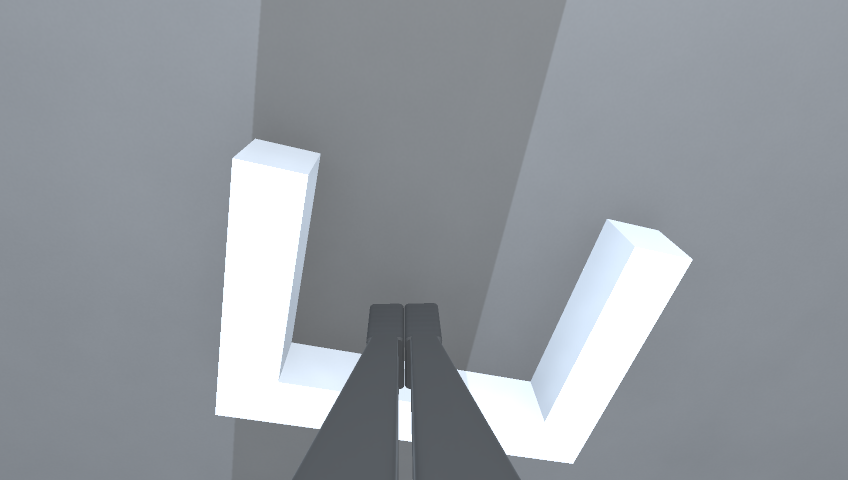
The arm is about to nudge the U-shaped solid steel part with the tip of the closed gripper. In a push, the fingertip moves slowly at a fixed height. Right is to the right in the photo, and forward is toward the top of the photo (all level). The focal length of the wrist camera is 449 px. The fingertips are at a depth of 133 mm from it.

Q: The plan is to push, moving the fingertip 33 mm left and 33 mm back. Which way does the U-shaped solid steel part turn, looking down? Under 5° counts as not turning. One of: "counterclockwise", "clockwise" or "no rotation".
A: counterclockwise

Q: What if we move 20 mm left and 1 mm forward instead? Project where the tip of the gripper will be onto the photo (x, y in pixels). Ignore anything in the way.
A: (335, 326)
